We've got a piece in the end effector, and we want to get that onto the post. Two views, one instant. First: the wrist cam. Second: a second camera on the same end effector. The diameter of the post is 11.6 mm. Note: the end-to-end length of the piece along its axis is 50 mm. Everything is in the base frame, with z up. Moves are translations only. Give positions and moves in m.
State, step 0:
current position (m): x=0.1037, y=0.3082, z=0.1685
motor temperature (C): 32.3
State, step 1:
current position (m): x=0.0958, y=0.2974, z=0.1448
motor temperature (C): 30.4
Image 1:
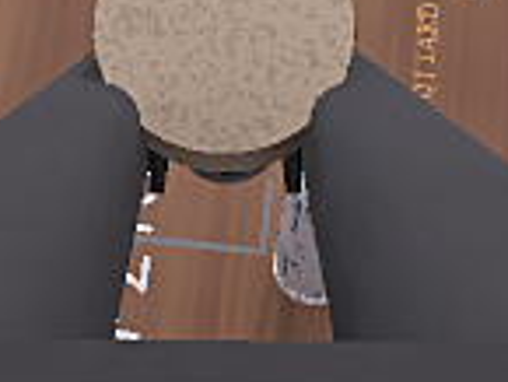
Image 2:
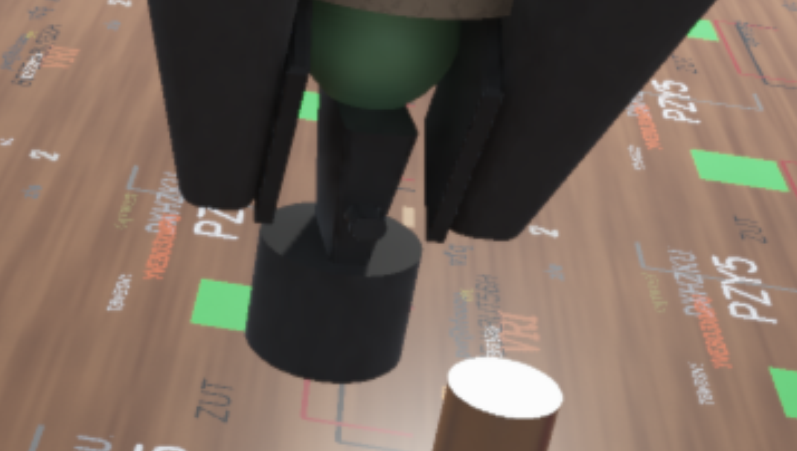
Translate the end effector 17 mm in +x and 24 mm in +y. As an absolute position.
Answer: x=0.1128, y=0.3214, z=0.1448

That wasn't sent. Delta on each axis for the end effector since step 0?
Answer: x=-0.0079, y=-0.0108, z=-0.0237

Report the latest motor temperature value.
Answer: 30.4 C
